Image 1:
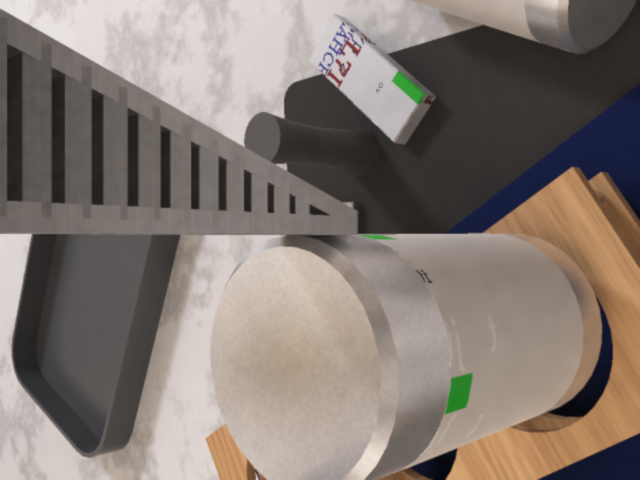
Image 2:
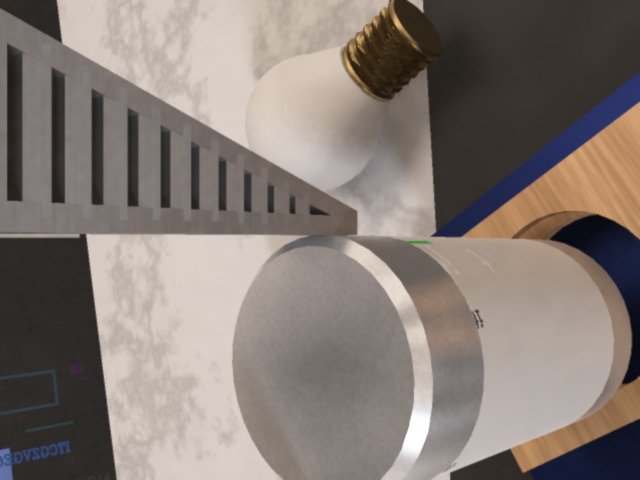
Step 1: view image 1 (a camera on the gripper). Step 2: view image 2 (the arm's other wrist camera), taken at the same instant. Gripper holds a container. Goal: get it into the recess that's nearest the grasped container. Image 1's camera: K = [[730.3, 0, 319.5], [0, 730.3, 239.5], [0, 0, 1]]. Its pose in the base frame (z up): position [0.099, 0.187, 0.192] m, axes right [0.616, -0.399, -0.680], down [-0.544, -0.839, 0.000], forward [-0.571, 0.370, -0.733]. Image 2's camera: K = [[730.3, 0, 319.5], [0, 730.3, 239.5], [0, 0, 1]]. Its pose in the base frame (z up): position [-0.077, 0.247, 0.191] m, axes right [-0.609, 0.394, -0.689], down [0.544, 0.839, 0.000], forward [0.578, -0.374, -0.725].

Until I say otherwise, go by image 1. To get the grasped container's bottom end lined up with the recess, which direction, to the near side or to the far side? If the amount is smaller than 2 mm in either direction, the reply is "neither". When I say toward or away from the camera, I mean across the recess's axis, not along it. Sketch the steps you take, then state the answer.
Image 1: leading end at (516, 322), recess at (524, 342)
Image 2: leading end at (541, 331), recess at (570, 303)
Let g be the gap along the axis, d the offset away from image 1's camera, and s the offset downward in image 1
s ≈ -5.6 mm
In image 1 it looks 0.6 mm out along the axis: 0.47 g + 0.88 d + 0.02 s = 0.6
In image 2 it looks 8.4 mm out along the axis: 0.42 g - 0.9 d + 0.06 s = 8.4
Solving: g = 10.5 mm, d = -4.8 mm
Answer: Far side
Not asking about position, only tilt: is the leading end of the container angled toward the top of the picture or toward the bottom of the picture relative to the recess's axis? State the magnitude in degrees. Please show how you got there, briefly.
Leading end at (516, 322)
50 mm back along its center line: (402, 344)
If it were straight, that would be at (402, 342)
The difference has a component of 2.1 px toward the bottom of the picture
At about 4.76 px/mm, that's 2.1 / 4.76 = 0.4 mm
Its back end leans asin(0.4 / 50) = 0° that way
Answer: 0°
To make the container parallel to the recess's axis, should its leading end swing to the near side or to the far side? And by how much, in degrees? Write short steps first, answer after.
If it were straight, the container would be seen about 28° from end-on
It's seen about 29° from end-on
Its back end leans 29 - 28 = 1° to the far side, so its leading end points to the near side
Answer: 1° to the far side
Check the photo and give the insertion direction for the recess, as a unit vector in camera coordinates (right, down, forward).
[0.68, 0.00, 0.73]
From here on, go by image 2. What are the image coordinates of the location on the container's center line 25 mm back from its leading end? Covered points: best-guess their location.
(490, 339)
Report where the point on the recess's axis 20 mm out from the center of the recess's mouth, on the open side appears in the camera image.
(534, 308)
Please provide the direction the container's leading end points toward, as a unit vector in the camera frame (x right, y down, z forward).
[0.69, 0.01, 0.73]
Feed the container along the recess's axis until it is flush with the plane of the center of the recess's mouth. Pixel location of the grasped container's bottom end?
(559, 327)
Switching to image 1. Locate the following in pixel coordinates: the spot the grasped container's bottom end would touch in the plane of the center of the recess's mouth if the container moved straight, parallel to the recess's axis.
(534, 319)
